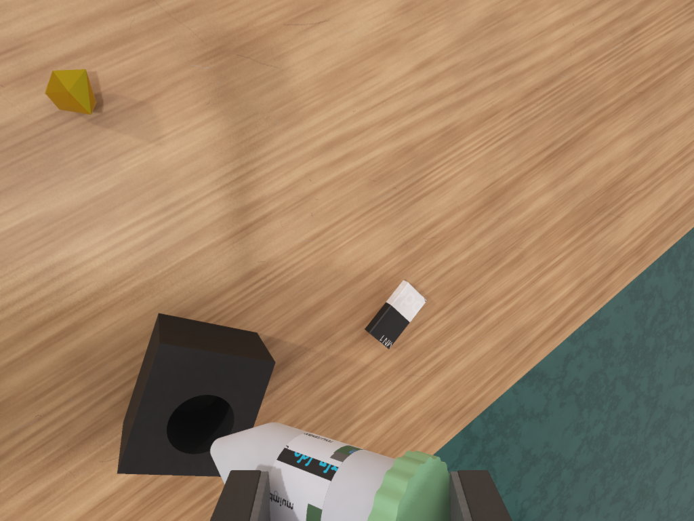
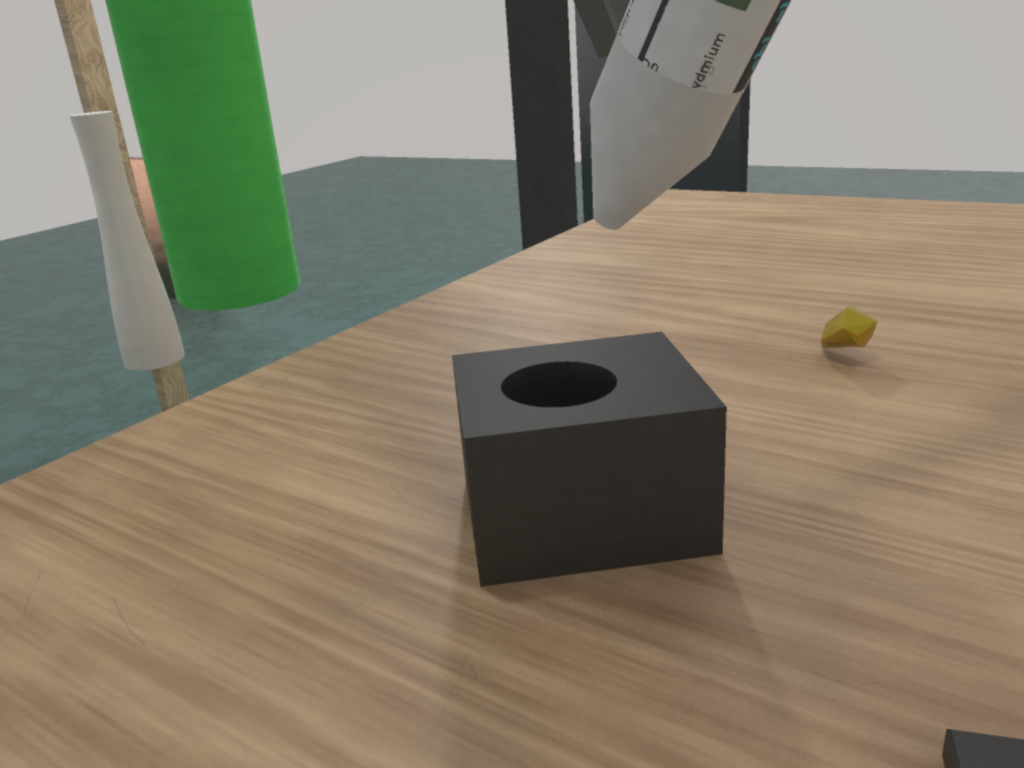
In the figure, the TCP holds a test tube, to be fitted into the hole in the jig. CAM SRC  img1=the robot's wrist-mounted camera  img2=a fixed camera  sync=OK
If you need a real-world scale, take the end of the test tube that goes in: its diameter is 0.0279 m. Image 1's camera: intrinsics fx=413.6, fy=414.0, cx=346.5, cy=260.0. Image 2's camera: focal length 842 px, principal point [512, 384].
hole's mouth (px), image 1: [201, 424]
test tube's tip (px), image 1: [218, 447]
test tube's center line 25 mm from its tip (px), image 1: [265, 467]
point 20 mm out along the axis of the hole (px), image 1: [206, 452]
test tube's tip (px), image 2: [607, 220]
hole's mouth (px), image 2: [558, 383]
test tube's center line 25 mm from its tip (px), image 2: [651, 125]
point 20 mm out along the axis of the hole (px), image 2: [554, 305]
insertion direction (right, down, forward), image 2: [0.07, 0.92, 0.39]
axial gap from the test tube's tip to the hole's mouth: 38.6 mm
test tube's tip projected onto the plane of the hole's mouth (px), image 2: [612, 373]
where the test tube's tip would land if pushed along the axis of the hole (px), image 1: [206, 395]

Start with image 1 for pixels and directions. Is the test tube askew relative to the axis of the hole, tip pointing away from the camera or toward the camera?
away

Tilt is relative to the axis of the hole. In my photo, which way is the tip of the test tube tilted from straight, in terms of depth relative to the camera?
Away from the camera

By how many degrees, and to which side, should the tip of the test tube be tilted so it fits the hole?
29° to the right

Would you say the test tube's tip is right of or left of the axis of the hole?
right

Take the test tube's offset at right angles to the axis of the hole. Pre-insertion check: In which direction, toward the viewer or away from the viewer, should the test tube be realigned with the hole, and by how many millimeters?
Away from the viewer, 13.4 mm

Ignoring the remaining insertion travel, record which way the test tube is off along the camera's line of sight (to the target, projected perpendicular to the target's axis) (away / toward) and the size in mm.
Toward, 13.4 mm

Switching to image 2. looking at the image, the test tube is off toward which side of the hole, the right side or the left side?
the right side
